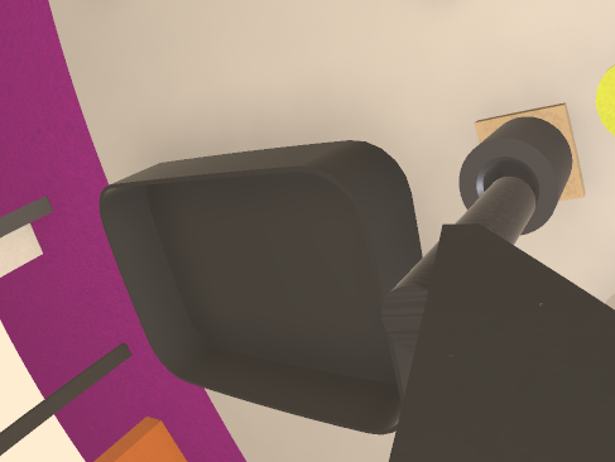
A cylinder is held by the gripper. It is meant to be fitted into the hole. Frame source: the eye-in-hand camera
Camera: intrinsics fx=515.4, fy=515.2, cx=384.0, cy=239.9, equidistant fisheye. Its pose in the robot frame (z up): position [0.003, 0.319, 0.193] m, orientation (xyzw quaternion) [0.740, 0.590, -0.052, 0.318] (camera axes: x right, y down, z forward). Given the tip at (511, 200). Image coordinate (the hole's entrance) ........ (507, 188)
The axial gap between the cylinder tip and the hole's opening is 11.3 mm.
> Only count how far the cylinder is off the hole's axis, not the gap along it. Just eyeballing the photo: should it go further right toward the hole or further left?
It should go further left.
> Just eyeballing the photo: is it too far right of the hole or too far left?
It's too far right.
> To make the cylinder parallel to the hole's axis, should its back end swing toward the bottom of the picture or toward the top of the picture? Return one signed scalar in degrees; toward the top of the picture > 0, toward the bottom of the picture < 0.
-1
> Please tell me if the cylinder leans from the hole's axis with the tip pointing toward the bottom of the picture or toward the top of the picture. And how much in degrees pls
1° down
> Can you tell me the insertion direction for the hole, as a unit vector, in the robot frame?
[0.00, 0.00, -1.00]
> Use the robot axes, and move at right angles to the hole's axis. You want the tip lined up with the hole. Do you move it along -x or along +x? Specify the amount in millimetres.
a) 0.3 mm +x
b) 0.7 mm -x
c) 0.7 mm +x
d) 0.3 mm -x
b
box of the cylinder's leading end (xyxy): [487, 176, 535, 224]
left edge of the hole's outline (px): (481, 183)
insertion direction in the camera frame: [0.45, -0.41, 0.79]
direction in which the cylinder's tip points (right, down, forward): [0.45, -0.39, 0.80]
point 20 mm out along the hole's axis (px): (490, 210)
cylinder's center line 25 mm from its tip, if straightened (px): (487, 233)
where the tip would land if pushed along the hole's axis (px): (519, 188)
